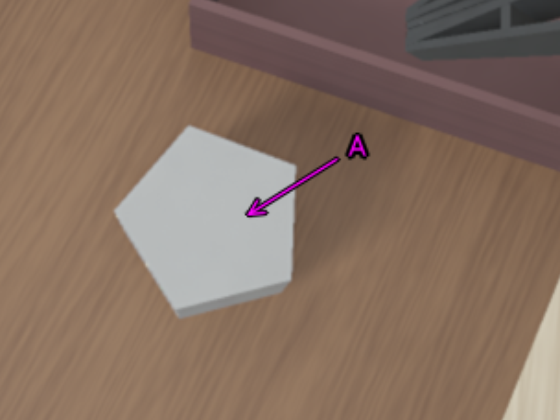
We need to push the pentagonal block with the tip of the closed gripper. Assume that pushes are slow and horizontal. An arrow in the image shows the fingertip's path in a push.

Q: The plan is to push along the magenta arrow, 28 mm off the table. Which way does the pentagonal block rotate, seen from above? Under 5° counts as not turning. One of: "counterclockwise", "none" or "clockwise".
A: none
